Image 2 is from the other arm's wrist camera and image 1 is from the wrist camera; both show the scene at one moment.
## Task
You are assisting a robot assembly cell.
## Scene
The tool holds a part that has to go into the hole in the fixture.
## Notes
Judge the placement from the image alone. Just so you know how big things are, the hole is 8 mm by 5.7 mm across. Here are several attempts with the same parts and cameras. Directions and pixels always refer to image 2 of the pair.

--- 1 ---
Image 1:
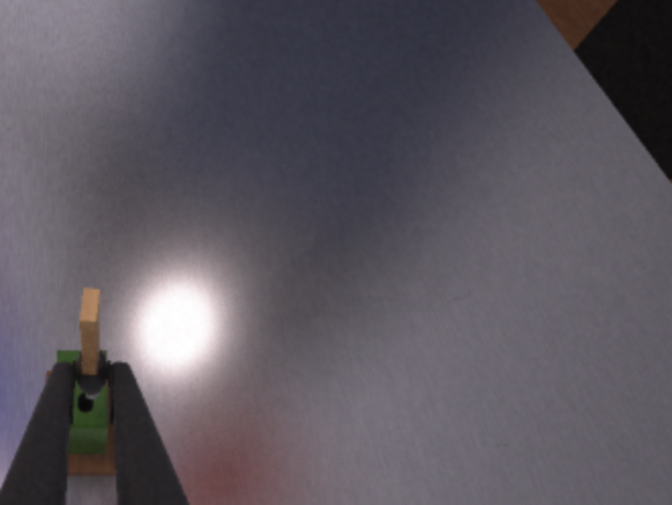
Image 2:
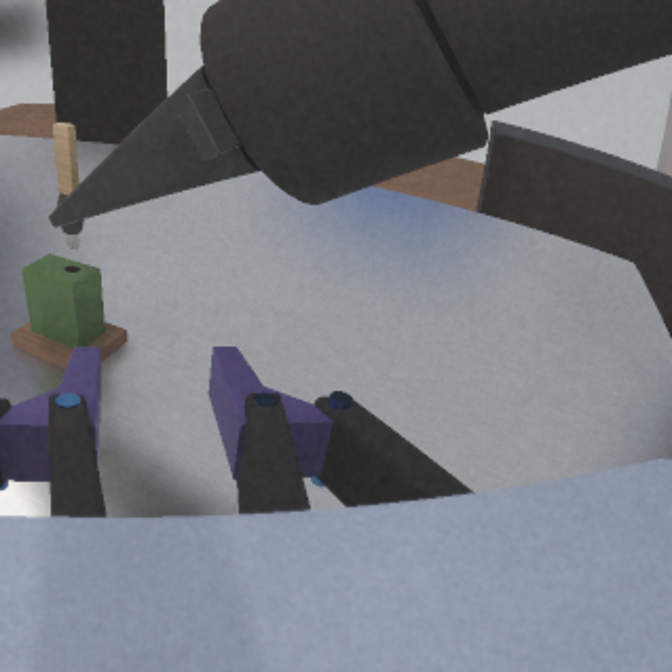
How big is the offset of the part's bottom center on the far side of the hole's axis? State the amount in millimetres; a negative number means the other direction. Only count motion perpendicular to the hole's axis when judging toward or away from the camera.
2.0

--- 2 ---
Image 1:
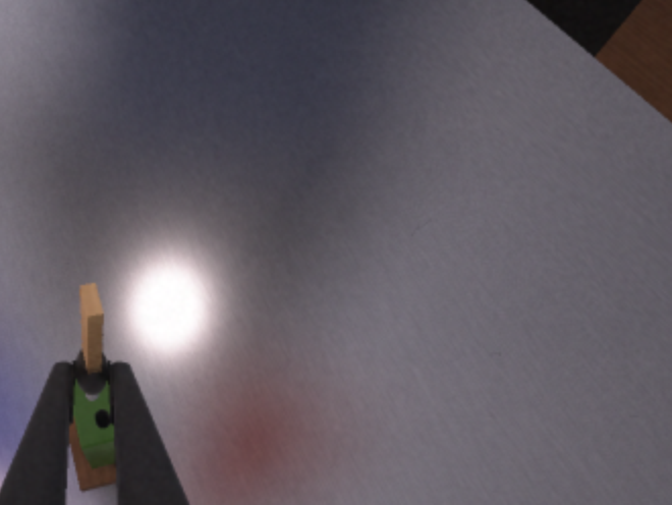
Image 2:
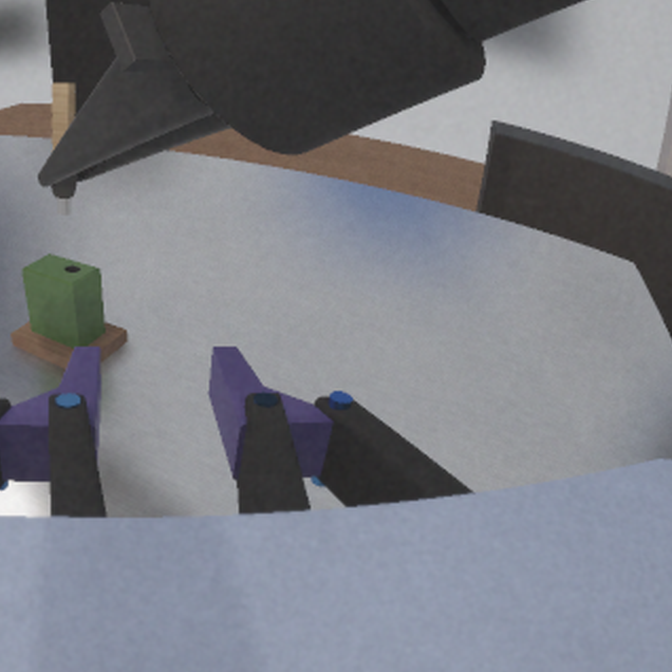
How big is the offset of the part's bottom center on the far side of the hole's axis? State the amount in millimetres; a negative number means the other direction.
0.0
